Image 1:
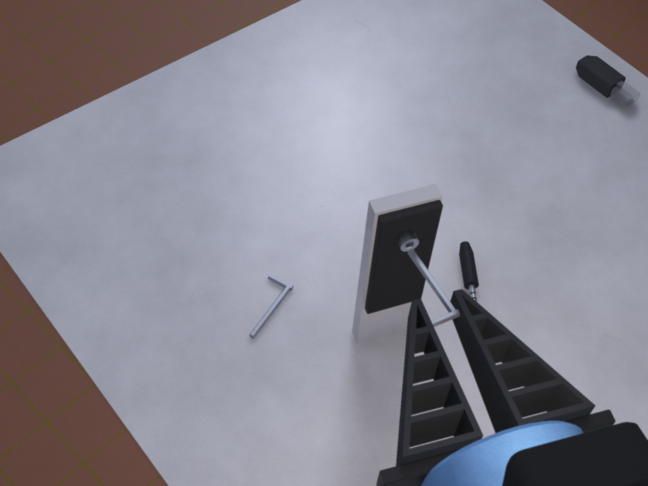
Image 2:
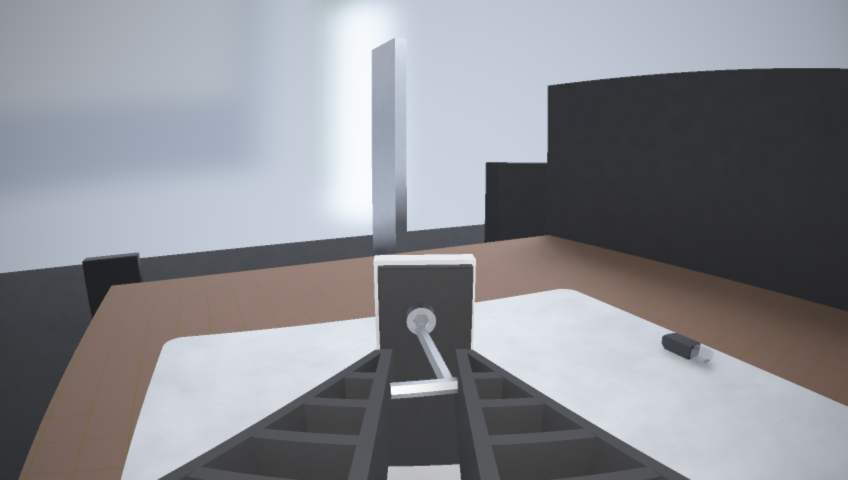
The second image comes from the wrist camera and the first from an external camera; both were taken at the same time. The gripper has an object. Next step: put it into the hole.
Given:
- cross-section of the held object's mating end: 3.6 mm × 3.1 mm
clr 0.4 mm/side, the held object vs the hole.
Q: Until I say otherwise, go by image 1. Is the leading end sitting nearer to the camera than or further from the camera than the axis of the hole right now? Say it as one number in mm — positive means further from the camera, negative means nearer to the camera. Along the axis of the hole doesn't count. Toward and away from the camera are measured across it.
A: 1

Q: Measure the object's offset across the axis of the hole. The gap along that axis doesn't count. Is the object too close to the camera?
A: No.

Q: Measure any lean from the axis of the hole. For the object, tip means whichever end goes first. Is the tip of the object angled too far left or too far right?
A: Too far left

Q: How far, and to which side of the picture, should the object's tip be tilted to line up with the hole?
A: 8° to the right

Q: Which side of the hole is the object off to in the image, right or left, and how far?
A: Left, 1 mm

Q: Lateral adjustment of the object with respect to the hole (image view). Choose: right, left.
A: Right
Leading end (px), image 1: (410, 251)
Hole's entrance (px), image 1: (409, 245)
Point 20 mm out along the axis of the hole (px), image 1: (427, 280)
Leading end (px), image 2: (420, 329)
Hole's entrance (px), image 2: (421, 321)
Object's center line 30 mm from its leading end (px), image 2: (441, 371)
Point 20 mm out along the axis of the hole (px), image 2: (424, 349)
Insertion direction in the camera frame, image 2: [-0.05, -0.19, 0.98]
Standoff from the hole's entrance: 2 mm
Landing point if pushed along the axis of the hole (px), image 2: (420, 326)
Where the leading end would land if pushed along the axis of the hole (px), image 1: (408, 247)
